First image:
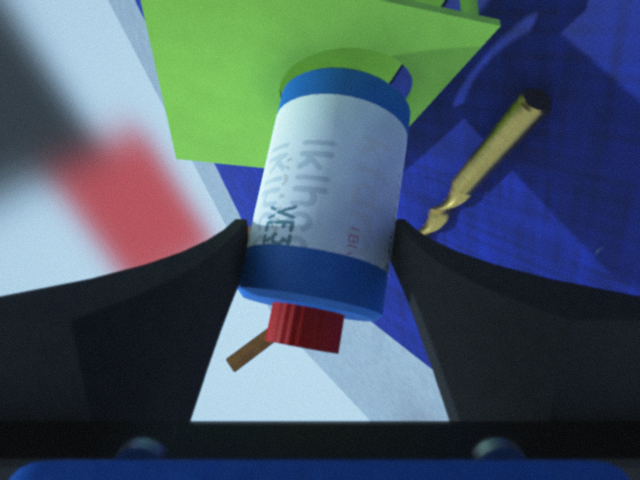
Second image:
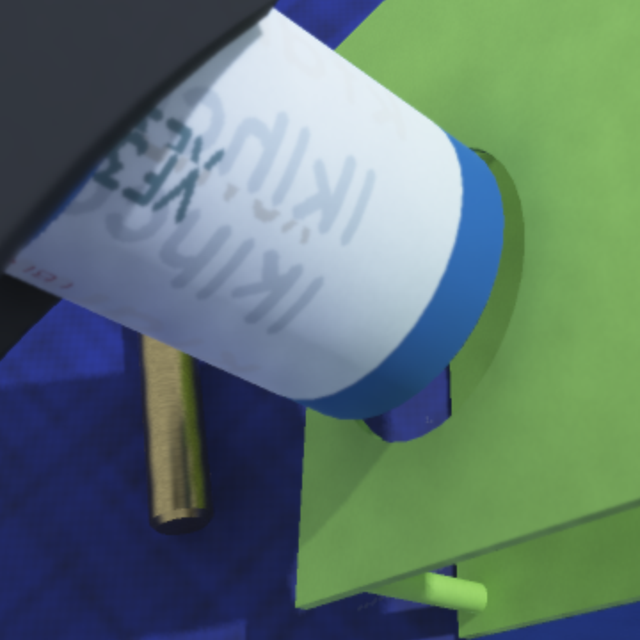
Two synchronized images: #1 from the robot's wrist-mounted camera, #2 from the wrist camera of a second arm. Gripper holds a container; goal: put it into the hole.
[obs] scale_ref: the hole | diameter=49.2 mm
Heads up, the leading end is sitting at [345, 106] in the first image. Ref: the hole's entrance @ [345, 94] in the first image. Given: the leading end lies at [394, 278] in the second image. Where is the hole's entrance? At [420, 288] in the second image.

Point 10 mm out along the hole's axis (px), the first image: [346, 118]
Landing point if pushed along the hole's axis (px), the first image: [345, 94]
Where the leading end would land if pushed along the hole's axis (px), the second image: [420, 288]
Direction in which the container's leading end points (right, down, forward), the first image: [0.18, -0.96, 0.24]
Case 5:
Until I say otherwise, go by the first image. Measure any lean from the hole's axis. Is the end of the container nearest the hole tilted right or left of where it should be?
right
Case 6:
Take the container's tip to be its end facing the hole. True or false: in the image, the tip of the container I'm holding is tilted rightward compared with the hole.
True
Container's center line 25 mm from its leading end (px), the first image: [334, 168]
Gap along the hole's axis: 5.2 mm
